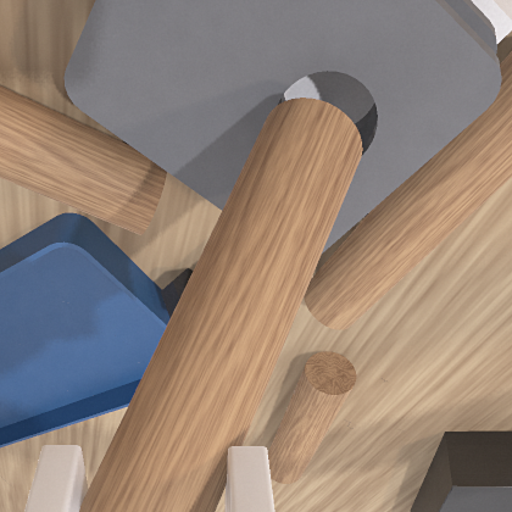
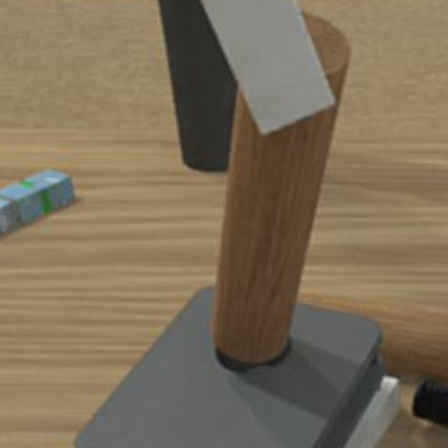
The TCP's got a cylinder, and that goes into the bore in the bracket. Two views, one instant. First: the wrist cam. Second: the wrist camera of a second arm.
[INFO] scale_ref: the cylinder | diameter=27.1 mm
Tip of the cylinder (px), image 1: [311, 143]
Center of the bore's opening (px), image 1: [324, 125]
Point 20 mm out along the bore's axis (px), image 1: [317, 167]
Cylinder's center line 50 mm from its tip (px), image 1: [242, 297]
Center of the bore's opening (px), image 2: [253, 347]
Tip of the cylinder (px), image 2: [249, 331]
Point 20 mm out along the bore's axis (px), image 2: [244, 303]
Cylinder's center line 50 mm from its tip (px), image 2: [267, 226]
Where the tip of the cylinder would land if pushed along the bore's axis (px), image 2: [254, 352]
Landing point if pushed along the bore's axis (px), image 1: [315, 123]
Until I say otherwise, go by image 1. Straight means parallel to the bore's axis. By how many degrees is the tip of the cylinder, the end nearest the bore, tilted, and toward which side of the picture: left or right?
11° to the right
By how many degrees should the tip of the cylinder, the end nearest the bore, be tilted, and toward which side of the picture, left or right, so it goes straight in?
11° to the left
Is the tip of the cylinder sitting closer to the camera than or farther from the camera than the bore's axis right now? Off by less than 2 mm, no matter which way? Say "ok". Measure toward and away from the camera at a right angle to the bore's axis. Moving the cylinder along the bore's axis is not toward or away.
ok
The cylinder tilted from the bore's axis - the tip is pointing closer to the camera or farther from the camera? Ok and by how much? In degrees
Closer, 15 degrees
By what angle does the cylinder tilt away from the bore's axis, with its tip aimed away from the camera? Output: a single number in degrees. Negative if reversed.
-15
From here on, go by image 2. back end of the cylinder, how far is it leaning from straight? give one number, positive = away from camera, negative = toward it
-12°
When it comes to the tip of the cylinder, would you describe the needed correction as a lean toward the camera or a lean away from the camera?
Toward
